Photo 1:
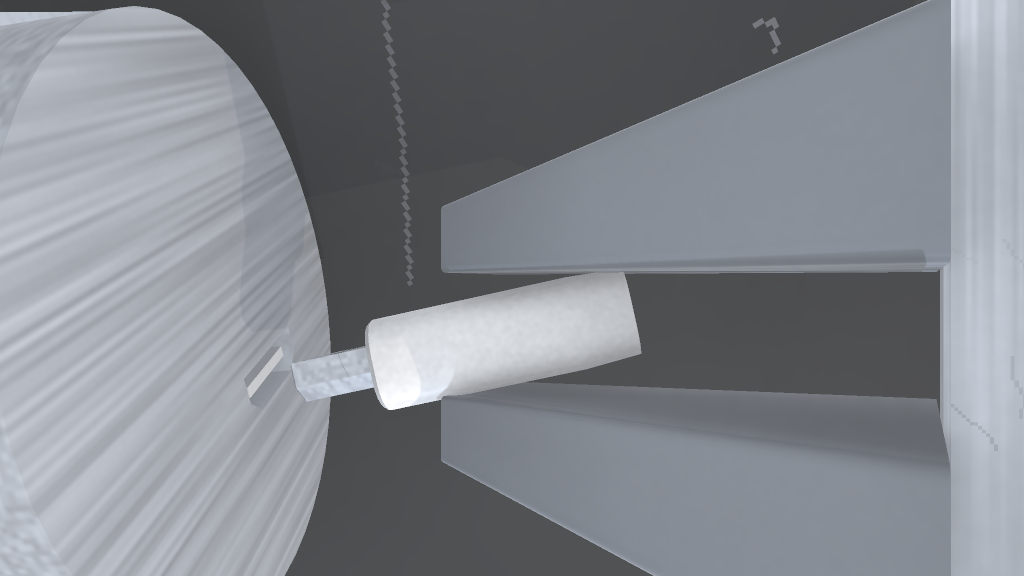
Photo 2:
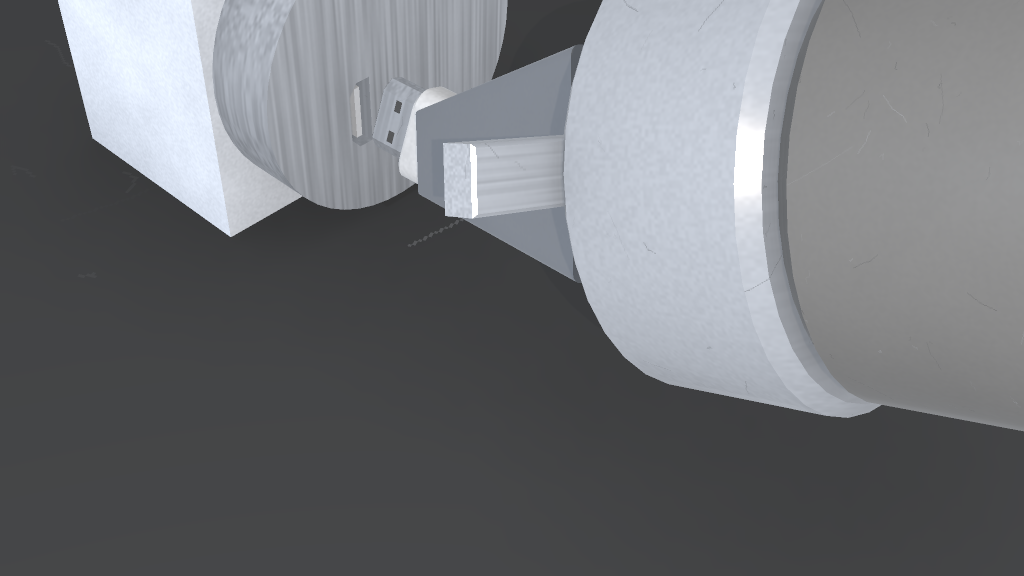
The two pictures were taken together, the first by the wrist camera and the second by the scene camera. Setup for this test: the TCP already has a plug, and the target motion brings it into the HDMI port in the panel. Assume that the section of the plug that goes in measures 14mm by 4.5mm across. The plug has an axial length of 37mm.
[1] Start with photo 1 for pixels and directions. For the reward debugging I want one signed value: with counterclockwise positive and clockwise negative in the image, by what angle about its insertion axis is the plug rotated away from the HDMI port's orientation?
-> -21°

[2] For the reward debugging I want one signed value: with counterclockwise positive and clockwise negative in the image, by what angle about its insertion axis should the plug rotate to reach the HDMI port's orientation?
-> 21°

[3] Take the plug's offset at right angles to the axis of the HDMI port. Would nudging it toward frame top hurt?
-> No

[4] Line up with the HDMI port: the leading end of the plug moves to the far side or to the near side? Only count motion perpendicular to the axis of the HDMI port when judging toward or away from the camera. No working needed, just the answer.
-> Far side

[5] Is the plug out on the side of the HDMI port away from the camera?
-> No

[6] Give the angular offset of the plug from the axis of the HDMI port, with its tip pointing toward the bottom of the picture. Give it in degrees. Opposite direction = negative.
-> 6

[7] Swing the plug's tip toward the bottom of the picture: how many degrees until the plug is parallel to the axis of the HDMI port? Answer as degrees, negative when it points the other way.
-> -6

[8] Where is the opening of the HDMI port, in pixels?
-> [272, 369]

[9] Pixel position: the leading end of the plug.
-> [316, 376]

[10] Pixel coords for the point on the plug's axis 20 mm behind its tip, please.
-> [481, 341]

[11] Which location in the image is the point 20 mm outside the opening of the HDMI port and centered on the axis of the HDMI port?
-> [432, 353]

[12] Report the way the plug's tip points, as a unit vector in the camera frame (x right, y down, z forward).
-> [-0.97, 0.21, 0.08]

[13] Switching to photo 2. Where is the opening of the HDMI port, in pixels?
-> [360, 114]

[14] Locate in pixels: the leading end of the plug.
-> [384, 111]

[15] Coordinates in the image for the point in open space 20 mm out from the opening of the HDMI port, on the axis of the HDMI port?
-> [433, 156]

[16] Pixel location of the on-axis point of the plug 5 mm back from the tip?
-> [404, 122]

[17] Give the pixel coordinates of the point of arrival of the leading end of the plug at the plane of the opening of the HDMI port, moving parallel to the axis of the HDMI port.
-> [360, 97]

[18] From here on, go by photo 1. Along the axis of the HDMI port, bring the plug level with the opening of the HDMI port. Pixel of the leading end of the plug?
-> [261, 382]
